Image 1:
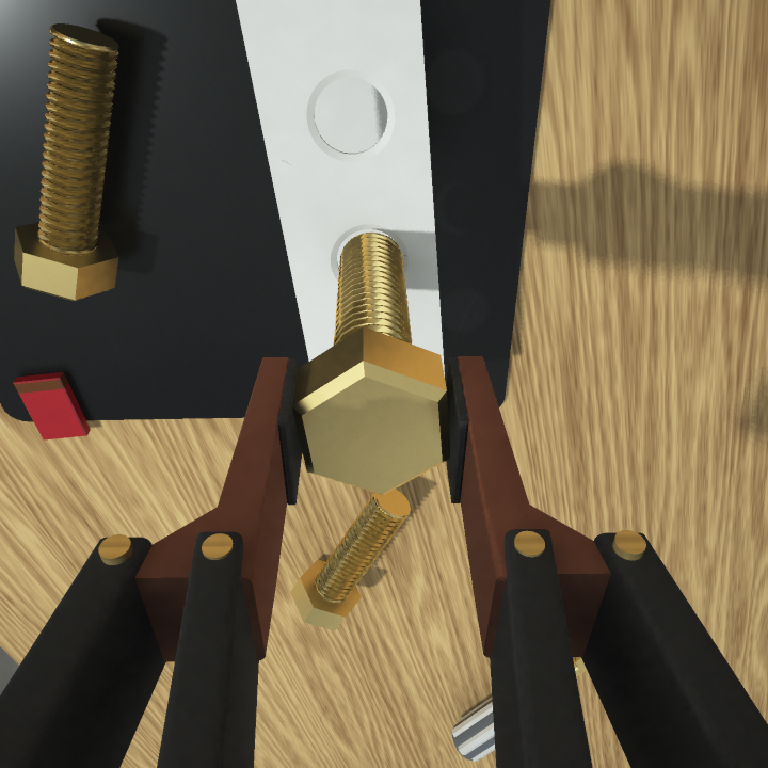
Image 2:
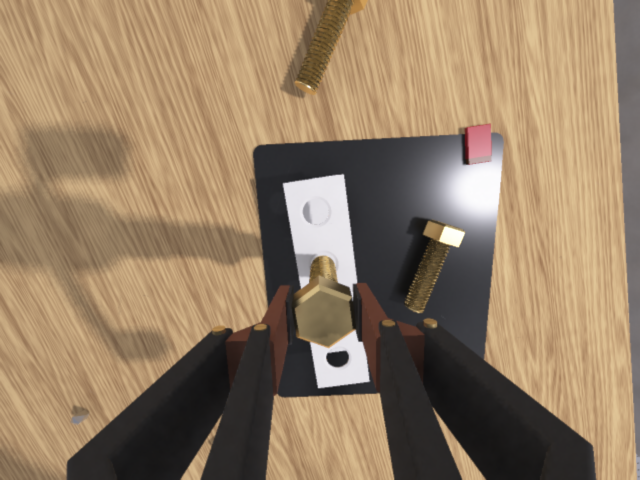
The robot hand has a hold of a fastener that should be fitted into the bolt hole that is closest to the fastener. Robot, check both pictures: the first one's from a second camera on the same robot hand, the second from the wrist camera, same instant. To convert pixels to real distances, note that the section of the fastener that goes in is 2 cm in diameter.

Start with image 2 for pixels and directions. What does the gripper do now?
Move the fastener 0.6 mm right and 0.9 mm to the near side. Then push it straight in.
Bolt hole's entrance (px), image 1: [369, 261]
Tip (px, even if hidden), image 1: [371, 260]
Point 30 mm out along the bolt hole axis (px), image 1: [369, 307]
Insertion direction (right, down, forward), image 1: [-0.02, -0.57, 0.82]
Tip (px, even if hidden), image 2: [322, 266]
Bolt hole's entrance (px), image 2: [323, 264]
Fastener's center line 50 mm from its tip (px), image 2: [323, 291]
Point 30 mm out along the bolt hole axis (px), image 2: [324, 278]
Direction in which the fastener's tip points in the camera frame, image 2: [0.00, -0.22, 0.98]
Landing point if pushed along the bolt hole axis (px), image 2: [322, 266]
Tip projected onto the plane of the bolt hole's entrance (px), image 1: [371, 258]
